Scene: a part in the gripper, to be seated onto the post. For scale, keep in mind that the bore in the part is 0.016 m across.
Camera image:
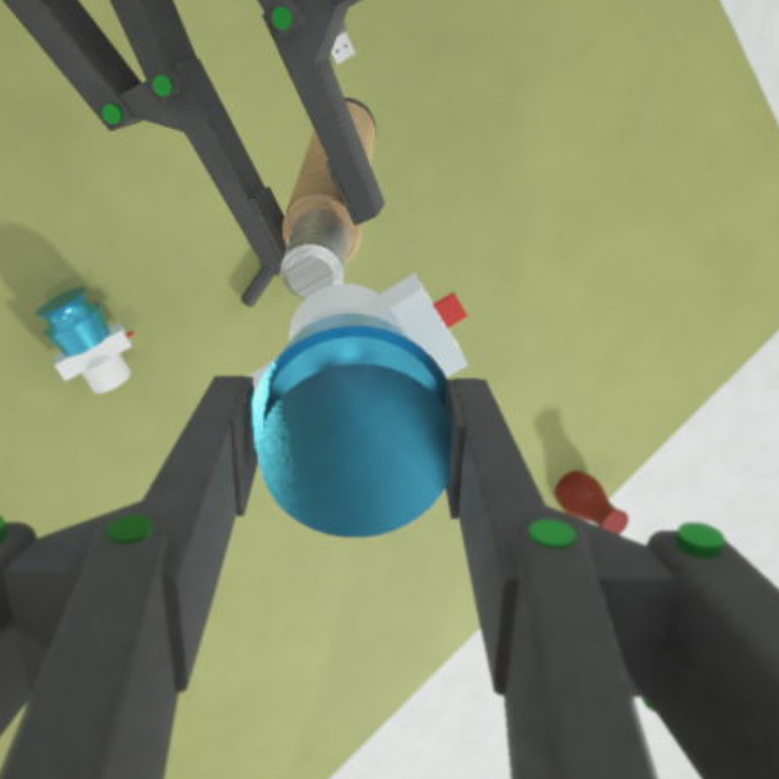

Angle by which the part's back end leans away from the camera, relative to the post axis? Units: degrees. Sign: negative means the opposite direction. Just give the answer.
-12

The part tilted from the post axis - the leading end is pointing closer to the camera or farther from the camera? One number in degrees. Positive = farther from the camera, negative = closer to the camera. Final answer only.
+12

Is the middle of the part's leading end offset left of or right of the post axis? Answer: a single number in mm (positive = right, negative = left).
+9.5

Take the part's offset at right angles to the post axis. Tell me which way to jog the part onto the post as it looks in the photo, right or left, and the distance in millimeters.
Left, 9.5 millimeters

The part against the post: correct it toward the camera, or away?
away

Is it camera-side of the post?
Yes.

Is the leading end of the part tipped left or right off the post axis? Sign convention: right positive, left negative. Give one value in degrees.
-4

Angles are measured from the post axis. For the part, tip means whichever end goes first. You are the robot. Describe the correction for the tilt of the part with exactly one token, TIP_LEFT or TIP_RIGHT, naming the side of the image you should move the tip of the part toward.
TIP_RIGHT

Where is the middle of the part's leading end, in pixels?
(344, 336)

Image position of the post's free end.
(311, 277)

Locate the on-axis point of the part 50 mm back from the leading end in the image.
(357, 449)

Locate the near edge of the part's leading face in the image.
(354, 283)

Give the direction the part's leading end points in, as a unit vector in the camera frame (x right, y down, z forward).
[-0.06, -0.43, 0.90]

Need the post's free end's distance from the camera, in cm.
18.8 cm

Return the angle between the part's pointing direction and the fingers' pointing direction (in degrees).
4°

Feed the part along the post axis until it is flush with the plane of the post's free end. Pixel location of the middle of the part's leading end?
(352, 278)

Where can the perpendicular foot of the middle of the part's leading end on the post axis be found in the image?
(297, 336)
